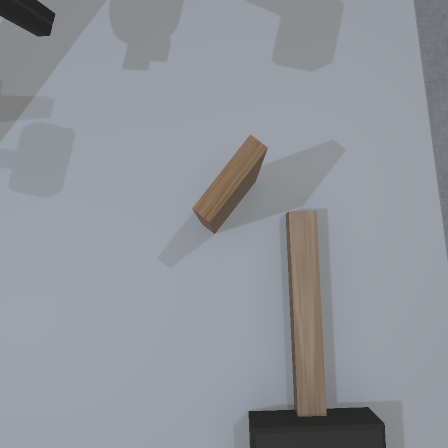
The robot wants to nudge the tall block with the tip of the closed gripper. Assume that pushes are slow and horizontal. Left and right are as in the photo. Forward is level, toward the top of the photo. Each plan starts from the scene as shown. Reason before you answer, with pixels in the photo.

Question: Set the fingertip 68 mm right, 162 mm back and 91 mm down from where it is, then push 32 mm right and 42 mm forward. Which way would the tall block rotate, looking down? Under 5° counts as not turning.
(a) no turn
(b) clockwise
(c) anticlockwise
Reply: Center of mass: [229, 192]
Path: [168, 277] to [209, 224]
The line of the push goes through the center of mass.
That leaves almost no lever to turn it.
Answer: a

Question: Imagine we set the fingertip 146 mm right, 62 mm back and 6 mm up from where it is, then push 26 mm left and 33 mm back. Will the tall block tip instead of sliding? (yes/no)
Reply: Center of mass: [229, 192]
Path: [279, 118] to [237, 171]
The push is 119 mm up, and the edge of the base is 28 mm past the center of mass.
Tipping takes table friction over about 0.2, and most tables have more.
Answer: yes

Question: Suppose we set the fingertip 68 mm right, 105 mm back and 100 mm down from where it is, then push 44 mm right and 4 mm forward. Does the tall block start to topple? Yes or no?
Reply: Center of mass: [229, 192]
Path: [169, 207] to [223, 201]
The push is 12 mm up, and the edge of the base is 8 mm past the center of mass.
Tipping takes table friction over about 0.7, and most tables have less.
Answer: No
